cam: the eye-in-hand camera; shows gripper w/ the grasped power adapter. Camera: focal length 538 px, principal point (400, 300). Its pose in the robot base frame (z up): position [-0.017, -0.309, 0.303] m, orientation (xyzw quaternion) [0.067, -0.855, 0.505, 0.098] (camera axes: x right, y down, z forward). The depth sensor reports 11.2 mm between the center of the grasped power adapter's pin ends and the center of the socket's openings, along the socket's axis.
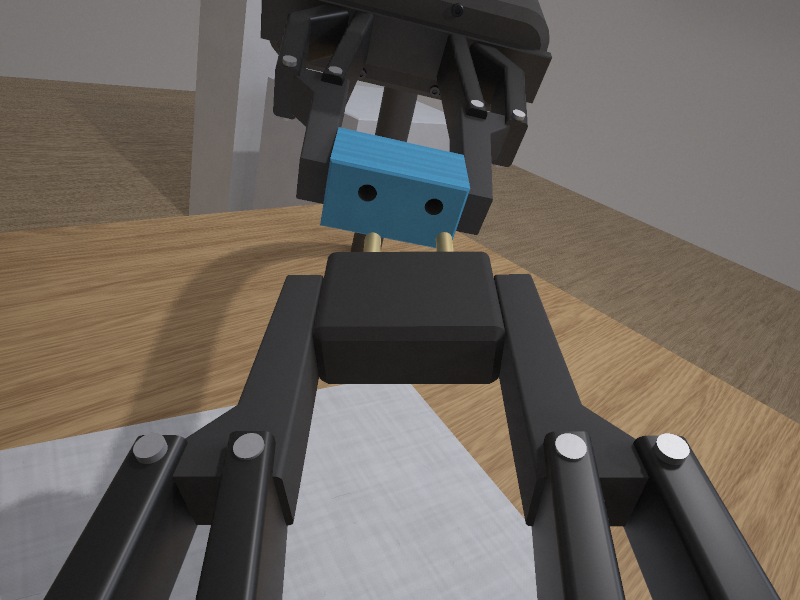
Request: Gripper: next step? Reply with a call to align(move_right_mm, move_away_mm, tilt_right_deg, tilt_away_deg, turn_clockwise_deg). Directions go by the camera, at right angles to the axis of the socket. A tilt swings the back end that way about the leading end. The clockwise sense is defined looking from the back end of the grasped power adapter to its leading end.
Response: align(-2.1, -5.4, 0, 0, 13)
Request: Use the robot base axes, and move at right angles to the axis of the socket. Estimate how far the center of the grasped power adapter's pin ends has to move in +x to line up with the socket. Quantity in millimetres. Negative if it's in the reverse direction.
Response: 3.3
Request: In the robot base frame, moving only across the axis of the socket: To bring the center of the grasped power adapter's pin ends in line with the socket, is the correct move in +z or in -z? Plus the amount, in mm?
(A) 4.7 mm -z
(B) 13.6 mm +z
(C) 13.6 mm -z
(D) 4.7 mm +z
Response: D
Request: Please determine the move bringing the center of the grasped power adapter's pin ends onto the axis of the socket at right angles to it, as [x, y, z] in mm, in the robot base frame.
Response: [3.3, 1.0, 4.7]
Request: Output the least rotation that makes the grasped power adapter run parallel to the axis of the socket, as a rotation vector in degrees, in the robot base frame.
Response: [0, 0, 0]
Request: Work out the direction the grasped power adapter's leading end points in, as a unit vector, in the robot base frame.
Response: [0.05, -0.98, 0.17]
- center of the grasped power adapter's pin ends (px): (408, 238)
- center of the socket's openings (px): (400, 200)
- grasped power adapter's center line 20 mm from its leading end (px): (408, 283)
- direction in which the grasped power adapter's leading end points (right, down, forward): [0.01, -0.63, 0.78]
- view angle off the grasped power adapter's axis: 32 degrees
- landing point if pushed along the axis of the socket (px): (408, 217)
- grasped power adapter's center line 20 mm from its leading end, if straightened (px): (408, 283)
